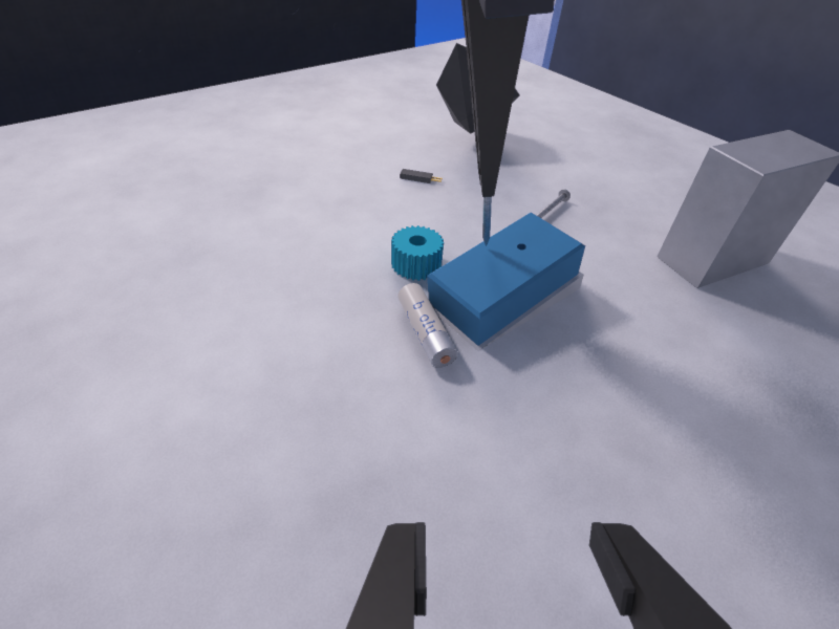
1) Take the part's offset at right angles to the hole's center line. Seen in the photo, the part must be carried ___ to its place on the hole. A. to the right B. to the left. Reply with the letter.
A

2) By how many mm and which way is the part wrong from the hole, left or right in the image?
19.1 mm left

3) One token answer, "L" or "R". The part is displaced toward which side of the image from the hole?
L

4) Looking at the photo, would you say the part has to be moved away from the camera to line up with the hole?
Yes

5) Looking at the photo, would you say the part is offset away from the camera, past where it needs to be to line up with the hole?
No
